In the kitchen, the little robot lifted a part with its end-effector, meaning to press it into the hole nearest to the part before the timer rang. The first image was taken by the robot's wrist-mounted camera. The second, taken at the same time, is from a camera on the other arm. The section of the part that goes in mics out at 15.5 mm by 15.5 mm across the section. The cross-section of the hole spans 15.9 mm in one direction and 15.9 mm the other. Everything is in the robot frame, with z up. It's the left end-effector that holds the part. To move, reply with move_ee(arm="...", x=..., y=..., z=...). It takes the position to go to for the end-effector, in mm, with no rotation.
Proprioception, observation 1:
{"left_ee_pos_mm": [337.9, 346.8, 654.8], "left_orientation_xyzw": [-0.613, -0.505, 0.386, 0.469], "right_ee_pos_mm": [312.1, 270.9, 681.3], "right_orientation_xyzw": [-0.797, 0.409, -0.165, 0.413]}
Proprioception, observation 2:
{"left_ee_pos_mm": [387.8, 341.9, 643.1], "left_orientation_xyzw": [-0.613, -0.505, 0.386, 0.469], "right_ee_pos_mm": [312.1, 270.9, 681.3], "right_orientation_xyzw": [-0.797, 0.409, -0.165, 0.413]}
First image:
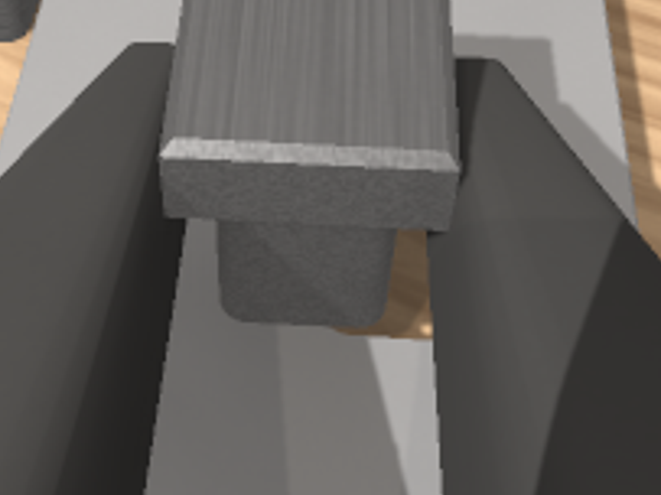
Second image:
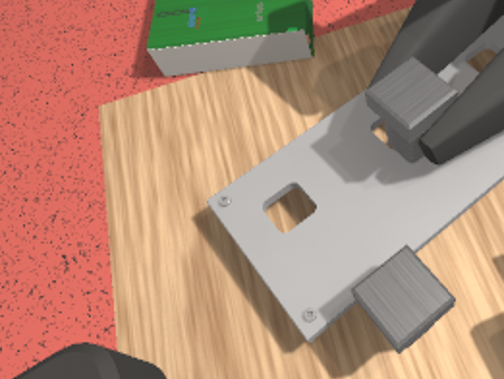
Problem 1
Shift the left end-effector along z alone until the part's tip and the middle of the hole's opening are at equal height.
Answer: move_ee(arm="left", x=387.8, y=341.9, z=641.8)
